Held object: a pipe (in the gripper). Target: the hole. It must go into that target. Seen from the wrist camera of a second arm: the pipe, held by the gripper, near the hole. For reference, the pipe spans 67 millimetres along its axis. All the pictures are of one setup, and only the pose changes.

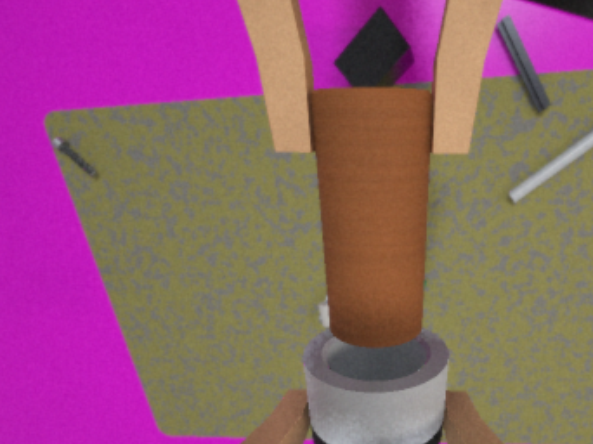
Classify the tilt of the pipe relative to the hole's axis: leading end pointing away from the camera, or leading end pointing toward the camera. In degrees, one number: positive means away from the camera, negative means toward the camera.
0
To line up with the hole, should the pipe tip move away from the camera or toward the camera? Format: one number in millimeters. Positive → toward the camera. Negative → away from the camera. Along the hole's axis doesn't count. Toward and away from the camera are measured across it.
-3.4
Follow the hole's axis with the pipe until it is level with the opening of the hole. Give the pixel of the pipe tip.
[376, 355]

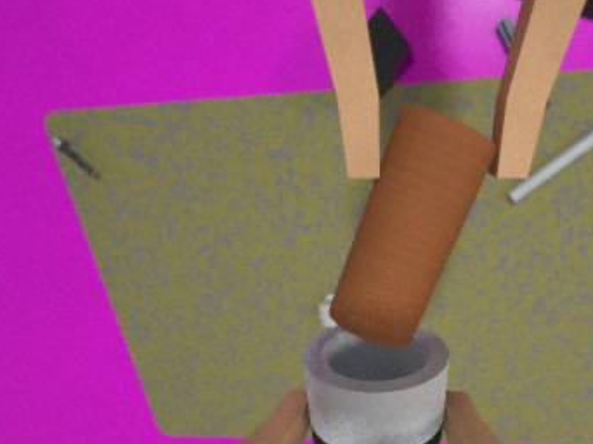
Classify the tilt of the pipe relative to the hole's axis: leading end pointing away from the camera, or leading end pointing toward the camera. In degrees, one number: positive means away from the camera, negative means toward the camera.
-7
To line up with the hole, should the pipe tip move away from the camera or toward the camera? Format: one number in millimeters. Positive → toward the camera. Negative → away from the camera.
2.6
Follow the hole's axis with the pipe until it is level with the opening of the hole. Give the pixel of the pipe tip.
[370, 346]

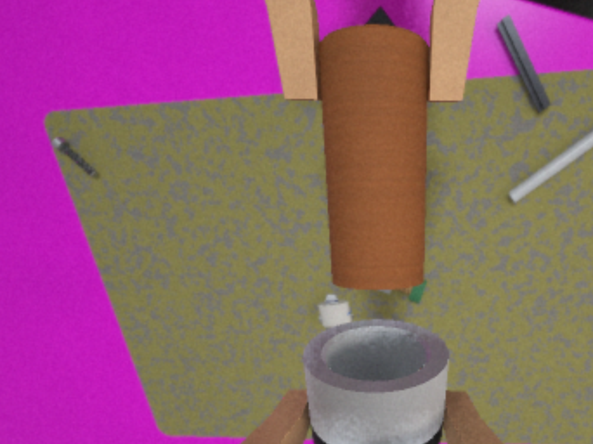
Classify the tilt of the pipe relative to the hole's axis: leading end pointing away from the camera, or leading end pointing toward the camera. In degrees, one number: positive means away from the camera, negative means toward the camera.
-10
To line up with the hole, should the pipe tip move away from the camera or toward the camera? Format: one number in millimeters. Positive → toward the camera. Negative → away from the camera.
4.7
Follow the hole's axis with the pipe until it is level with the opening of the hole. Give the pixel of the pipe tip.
[378, 344]

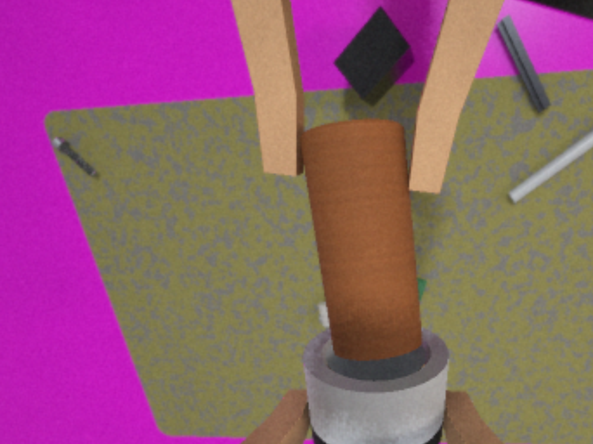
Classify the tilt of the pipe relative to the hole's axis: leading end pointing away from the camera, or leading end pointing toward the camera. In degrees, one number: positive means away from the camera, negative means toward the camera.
-12
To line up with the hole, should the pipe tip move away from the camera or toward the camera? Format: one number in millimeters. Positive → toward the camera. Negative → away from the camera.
-3.1
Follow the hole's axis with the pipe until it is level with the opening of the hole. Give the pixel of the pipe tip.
[378, 354]
